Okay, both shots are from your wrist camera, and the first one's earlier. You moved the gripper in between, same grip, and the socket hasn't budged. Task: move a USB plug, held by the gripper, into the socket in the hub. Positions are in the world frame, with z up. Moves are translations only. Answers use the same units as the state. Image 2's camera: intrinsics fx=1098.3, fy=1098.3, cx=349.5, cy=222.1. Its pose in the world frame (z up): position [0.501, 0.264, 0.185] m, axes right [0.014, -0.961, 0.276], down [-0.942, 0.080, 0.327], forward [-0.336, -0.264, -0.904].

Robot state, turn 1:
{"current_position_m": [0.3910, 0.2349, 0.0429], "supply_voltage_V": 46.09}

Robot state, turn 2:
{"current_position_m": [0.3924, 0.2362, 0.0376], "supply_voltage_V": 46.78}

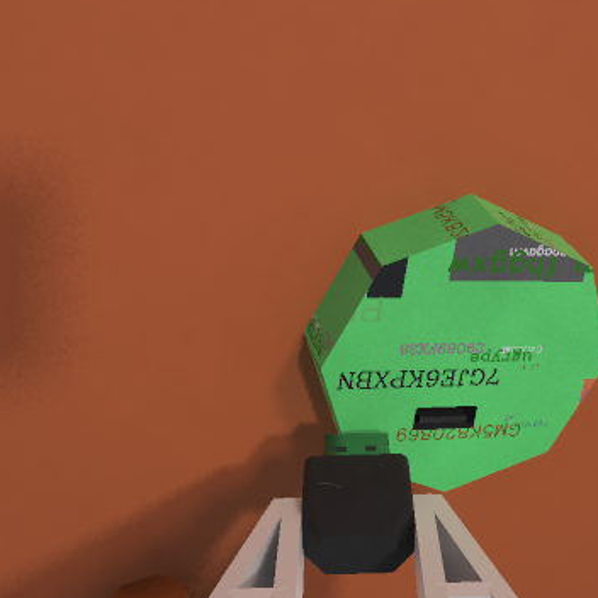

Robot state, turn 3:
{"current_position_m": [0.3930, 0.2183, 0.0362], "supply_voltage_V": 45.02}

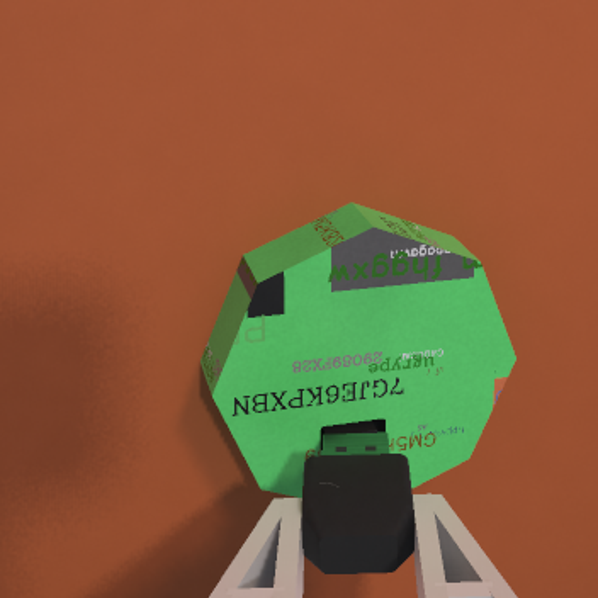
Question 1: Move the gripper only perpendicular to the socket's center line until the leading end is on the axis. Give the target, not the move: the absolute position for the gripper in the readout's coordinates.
[0.3939, 0.2183, 0.0362]
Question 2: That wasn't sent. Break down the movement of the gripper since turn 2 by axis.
[0.0006, -0.0179, -0.0014]
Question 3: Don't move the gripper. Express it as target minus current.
[0.0000, 0.0000, 0.0000]
